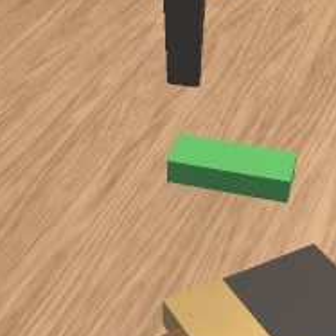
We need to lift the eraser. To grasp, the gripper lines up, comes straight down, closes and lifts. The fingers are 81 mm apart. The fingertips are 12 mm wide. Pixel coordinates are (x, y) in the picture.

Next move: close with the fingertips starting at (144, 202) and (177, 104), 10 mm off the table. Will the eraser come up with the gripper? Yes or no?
No
